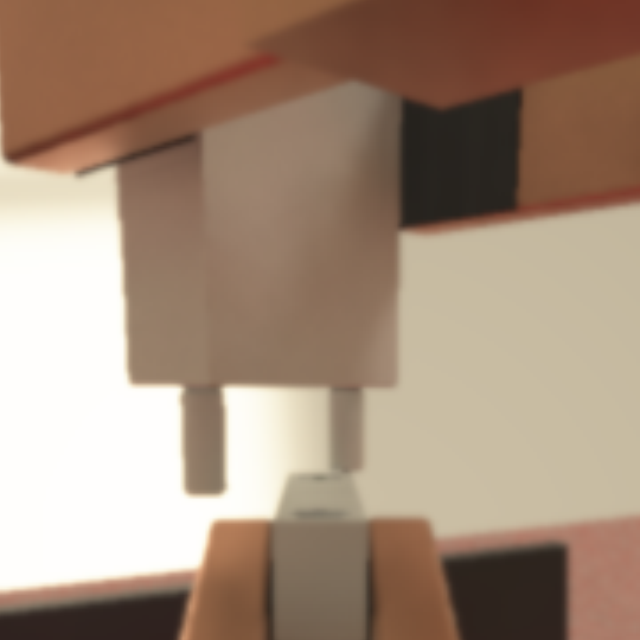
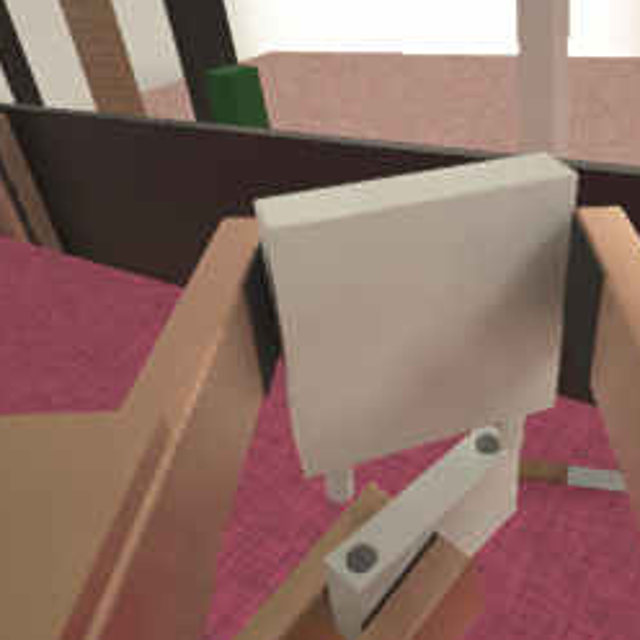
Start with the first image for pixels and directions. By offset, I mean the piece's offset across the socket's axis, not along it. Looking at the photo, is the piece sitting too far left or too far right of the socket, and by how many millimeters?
Too far left, 4.9 mm

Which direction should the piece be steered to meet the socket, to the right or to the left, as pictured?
It should be steered to the right.

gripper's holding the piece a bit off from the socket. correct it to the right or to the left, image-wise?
to the right

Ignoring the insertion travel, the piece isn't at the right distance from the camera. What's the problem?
It's too far from the camera.
